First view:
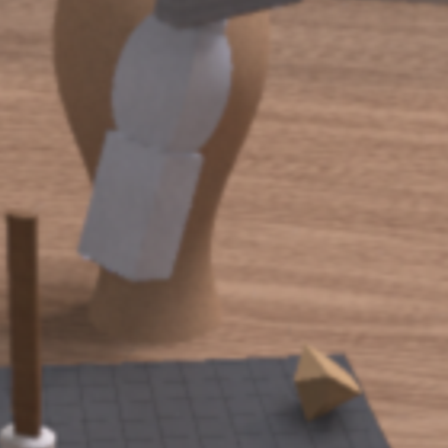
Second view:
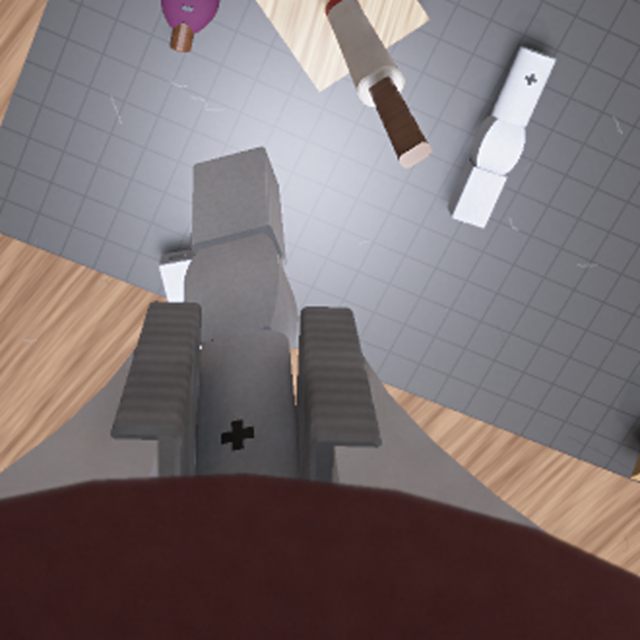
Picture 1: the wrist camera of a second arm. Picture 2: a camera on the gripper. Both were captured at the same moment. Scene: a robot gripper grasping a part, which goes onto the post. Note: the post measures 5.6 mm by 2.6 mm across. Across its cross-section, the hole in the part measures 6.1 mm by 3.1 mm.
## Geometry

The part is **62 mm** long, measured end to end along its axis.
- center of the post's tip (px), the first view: [21, 213]
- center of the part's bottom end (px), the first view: [122, 266]
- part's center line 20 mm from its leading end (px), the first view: [156, 140]
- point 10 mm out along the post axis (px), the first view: [19, 157]
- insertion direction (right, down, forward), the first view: [-0.02, 0.87, 0.49]
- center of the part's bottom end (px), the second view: [236, 175]
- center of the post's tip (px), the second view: [415, 155]
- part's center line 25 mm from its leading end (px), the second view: [240, 283]
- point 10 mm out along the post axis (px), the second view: [426, 176]
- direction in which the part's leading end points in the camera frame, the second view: [-0.05, -0.58, 0.81]
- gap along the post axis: 1.7 mm
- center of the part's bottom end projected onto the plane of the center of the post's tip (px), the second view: [236, 171]
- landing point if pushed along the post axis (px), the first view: [122, 276]
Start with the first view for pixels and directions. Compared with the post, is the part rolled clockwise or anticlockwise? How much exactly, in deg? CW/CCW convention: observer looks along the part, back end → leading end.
17° clockwise
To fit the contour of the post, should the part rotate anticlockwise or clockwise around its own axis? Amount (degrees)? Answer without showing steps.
17° anticlockwise
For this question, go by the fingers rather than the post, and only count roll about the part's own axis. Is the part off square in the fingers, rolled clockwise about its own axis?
no
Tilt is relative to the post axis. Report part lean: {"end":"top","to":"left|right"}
{"end":"top","to":"right"}
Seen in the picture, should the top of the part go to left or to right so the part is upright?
left
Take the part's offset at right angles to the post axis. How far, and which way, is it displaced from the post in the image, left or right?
16.2 mm right
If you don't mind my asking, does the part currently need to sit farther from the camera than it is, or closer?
farther
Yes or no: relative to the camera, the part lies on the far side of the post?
No
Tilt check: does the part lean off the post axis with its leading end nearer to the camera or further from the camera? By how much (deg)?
10° nearer
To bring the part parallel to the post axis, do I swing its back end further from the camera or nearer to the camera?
nearer
